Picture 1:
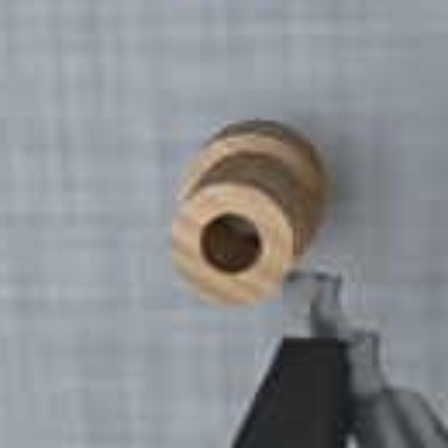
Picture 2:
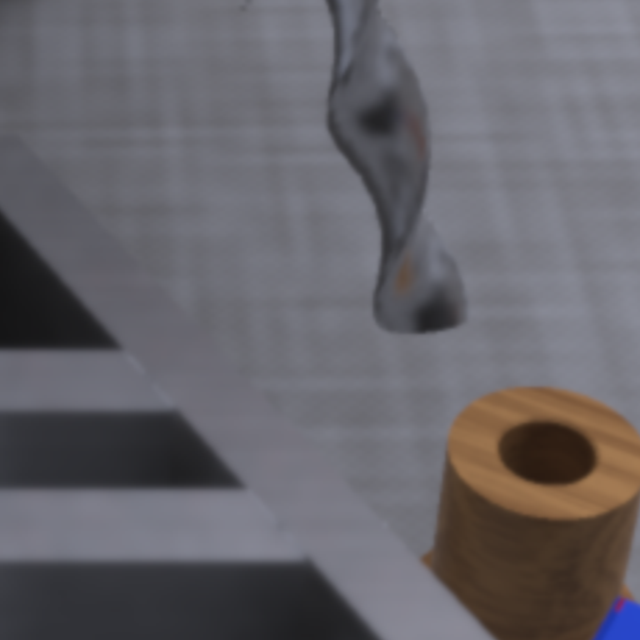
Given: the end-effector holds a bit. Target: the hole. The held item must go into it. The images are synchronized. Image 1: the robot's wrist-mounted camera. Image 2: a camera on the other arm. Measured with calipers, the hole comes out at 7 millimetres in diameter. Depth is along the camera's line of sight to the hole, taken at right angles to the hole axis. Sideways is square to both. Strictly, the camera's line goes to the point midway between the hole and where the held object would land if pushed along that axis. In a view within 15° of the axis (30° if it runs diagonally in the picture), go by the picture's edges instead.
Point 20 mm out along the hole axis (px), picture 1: (202, 302)
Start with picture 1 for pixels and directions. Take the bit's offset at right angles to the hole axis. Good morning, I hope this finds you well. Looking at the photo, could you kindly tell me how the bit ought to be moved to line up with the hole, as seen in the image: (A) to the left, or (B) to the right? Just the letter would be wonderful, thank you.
A
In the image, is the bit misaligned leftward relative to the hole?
No
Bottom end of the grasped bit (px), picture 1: (309, 284)
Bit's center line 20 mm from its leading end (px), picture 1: (350, 353)
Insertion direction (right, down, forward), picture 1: [-0.02, -0.18, 0.98]
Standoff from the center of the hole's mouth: 12 mm
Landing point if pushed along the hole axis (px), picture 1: (318, 251)
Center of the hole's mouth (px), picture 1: (230, 244)
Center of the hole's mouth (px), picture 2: (547, 450)
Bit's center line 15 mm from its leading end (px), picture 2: (384, 148)
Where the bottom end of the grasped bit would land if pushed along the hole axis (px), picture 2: (408, 444)
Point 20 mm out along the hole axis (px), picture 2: (585, 229)
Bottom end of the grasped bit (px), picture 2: (423, 319)
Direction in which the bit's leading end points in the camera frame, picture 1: [-0.28, -0.18, 0.94]
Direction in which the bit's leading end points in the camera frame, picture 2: [0.29, 0.74, 0.61]
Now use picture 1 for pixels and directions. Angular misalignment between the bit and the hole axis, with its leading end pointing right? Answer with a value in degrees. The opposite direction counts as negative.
-14
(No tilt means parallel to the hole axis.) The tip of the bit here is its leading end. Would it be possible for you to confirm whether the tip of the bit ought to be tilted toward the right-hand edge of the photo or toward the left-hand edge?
It ought to be tilted toward the right-hand edge.
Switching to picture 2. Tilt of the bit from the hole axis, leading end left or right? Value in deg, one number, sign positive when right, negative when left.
+15
